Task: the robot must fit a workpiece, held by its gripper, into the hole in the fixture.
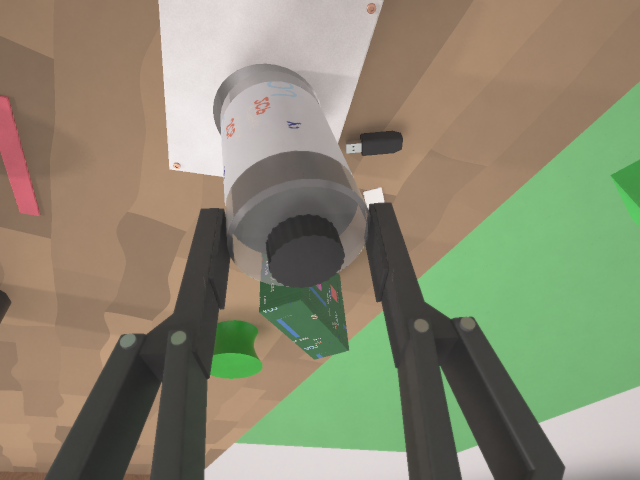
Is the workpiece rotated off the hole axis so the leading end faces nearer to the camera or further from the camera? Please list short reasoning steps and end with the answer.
Leading end at [271, 120]
50 mm back along its center line: [282, 165]
If it were straight, that would be at [269, 171]
The difference has a component of 6.2 px nearer to the camera
At about 1.53 px/mm, that's 6.2 / 1.53 = 4.1 mm
Its rear end leans asin(4.1 / 50) = 5° that way, so its leading end points further from the camera
Answer: Further
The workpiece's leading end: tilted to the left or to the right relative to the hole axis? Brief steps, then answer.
Leading end at [271, 120]
50 mm back along its center line: [282, 165]
If it were straight, that would be at [269, 171]
The difference has a component of 12.8 px to the right
At about 1.91 px/mm, that's 12.8 / 1.91 = 6.7 mm
Its rear end leans asin(6.7 / 50) = 8° that way, so its leading end points to the left
Answer: Left
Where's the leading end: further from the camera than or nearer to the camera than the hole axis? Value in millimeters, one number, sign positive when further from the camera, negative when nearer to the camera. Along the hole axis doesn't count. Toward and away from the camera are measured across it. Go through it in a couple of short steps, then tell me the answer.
Leading end at [271, 120], hole at [268, 118]
Gap along the axis ≈ 8.0 mm
Pushed straight in, it lands at [271, 114]
Its miss has a component of 4.2 px nearer to the camera
Scale that way ≈ 1.43 px/mm
Offset = 4.2 / 1.43 = 2.9 mm
Answer: -2.9
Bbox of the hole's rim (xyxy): [213, 63, 321, 161]
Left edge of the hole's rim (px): [213, 113]
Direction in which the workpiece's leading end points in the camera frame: [-0.21, -0.69, 0.69]
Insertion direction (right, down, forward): [-0.07, -0.75, 0.66]
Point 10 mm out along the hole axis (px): [267, 126]
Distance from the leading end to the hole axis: 3.6 mm
